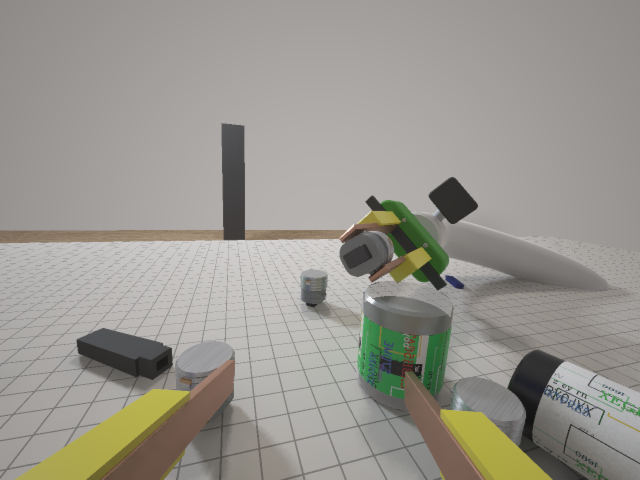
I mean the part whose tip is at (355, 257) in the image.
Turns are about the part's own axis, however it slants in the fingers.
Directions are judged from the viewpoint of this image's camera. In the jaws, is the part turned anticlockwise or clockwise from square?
Clockwise

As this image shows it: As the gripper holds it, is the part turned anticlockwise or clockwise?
Clockwise

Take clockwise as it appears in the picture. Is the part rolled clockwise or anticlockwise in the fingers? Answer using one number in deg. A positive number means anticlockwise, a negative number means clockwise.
-9.7
